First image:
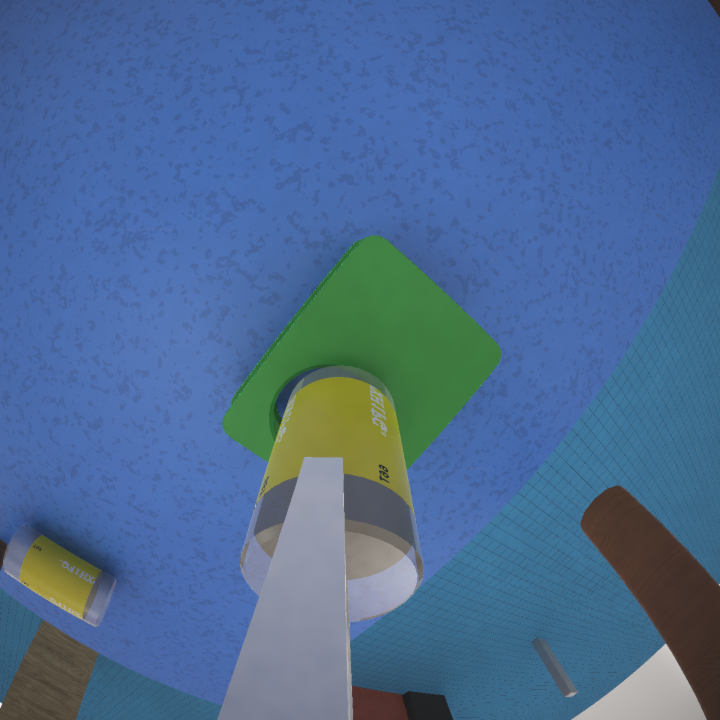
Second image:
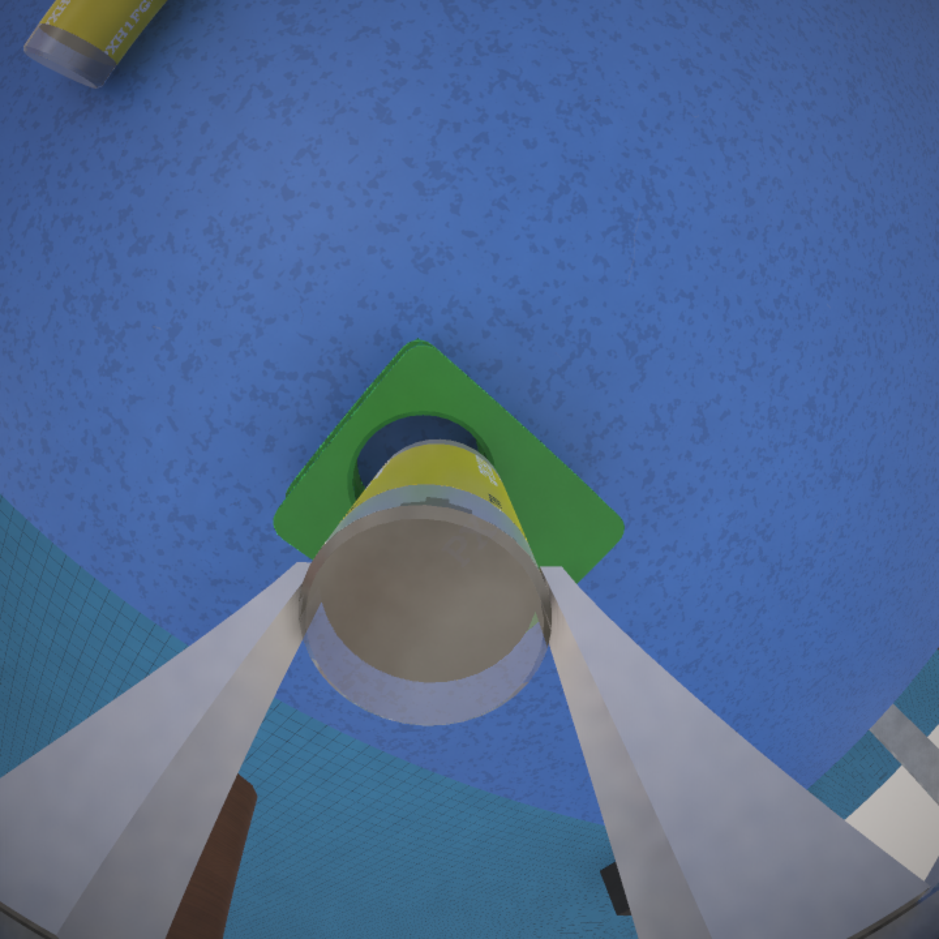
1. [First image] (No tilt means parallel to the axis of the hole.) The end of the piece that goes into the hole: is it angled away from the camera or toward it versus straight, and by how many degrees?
Toward the camera, 6°
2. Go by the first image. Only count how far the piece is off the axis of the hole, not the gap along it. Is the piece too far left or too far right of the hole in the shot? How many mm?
Right, 7.4 mm
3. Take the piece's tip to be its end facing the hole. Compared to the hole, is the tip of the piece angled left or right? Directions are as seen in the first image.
Right.
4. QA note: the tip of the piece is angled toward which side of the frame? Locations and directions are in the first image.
Right
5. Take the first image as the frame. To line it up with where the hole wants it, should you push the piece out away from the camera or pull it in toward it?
Push out
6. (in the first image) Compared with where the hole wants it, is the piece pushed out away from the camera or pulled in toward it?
Pulled in
